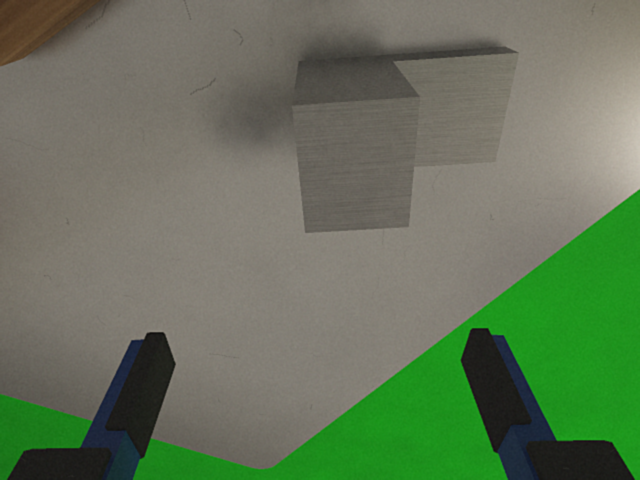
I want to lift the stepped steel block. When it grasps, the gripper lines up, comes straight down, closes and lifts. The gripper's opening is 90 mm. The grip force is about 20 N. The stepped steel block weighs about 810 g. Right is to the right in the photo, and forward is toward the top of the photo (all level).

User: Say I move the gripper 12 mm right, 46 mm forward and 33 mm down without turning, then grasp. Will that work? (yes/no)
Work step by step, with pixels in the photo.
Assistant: Open fingertips: (209, 161) and (502, 159)
Their height above the table: 51 mm
Way in: clear.
The fingers overlap it by 5 mm from their tips.
Width at the pads: 34 mm
Once gripped, the pads press on it head-on.
Weight: about 810 g
Center of mass: (372, 131), 10 mm horizontally from the middle of where it's gripped
The pads can hold that.
Answer: yes

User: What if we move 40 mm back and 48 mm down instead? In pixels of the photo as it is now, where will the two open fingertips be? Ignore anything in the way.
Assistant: (220, 321) and (413, 318)

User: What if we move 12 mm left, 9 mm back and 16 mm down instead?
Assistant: (157, 328) and (412, 325)

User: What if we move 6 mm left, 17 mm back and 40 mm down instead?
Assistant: (194, 297) and (410, 295)

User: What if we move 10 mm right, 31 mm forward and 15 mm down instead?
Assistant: (198, 239) and (507, 235)

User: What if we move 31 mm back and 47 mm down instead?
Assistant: (217, 307) and (417, 305)

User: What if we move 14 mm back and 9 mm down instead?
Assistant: (188, 353) and (447, 349)

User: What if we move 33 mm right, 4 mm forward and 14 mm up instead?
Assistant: (276, 378) and (605, 373)

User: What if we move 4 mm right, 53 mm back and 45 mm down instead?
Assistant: (232, 343) and (420, 341)
